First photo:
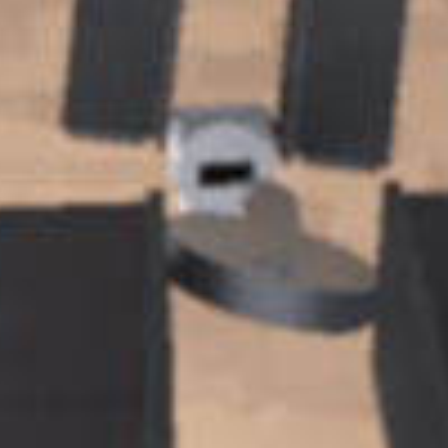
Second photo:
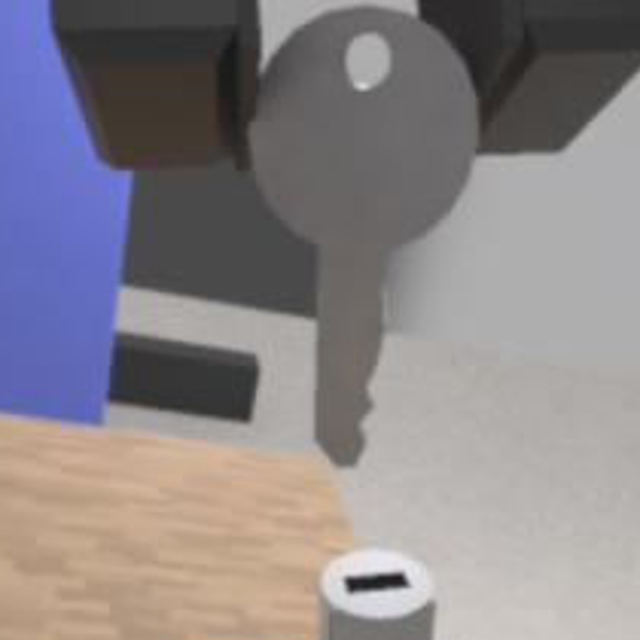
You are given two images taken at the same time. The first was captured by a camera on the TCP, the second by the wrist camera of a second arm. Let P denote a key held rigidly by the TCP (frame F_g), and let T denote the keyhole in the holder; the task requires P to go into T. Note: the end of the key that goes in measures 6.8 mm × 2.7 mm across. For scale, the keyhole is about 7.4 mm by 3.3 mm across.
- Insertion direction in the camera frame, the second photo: [0.01, 0.86, 0.50]
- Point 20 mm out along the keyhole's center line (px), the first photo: (229, 204)
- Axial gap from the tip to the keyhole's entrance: 16.5 mm
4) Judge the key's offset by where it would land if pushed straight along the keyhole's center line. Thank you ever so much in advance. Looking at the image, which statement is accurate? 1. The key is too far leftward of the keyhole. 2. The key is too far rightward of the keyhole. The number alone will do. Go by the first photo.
2
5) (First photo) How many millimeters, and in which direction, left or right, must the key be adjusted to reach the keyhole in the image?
3.9 mm, left
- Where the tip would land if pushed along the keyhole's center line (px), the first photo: (256, 167)
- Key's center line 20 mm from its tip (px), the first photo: (266, 235)
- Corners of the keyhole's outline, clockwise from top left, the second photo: (342, 577), (404, 571), (411, 588), (347, 594)
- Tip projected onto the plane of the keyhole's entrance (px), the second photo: (343, 589)
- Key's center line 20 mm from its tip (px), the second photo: (356, 267)
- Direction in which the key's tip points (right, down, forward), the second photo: [-0.02, 0.89, 0.46]
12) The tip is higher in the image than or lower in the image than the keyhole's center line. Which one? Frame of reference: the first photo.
Higher
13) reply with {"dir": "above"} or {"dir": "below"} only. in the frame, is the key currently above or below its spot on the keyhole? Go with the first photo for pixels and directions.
{"dir": "above"}
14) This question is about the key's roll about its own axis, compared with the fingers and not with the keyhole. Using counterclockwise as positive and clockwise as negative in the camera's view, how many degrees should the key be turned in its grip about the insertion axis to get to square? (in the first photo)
+15°
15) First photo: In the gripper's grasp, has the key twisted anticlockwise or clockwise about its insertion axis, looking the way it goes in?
Clockwise
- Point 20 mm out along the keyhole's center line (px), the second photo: (383, 426)
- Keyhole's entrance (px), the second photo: (376, 582)
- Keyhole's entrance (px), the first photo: (225, 174)
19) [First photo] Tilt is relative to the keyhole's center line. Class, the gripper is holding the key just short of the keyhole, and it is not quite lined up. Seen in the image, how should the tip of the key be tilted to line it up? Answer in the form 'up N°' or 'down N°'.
down 2°
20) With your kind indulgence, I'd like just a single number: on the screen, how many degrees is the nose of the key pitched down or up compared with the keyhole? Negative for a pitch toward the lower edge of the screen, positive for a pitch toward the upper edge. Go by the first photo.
+2°
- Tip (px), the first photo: (262, 190)
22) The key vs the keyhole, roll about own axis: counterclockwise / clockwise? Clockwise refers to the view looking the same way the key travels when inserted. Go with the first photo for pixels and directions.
Clockwise
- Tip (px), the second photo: (346, 461)
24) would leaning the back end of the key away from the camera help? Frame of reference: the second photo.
no
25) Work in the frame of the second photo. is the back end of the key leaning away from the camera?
yes
